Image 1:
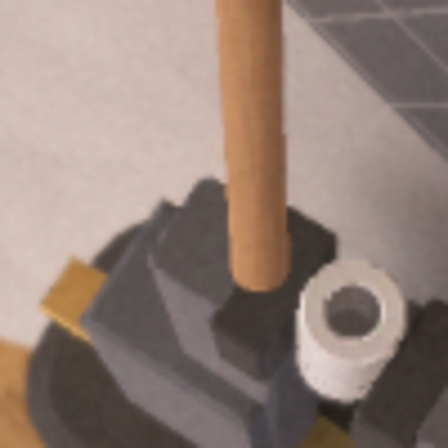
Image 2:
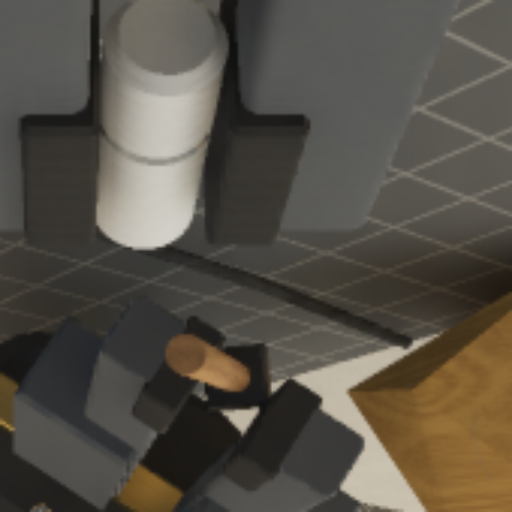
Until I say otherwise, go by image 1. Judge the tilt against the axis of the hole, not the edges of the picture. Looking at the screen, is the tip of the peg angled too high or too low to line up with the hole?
Too low
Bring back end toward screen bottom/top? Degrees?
Toward screen bottom, 24°
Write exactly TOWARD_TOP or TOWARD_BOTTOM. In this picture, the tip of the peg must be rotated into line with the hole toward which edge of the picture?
TOWARD_TOP
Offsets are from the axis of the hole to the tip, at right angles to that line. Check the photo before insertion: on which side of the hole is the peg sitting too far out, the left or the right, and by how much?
The left, 7.4 mm
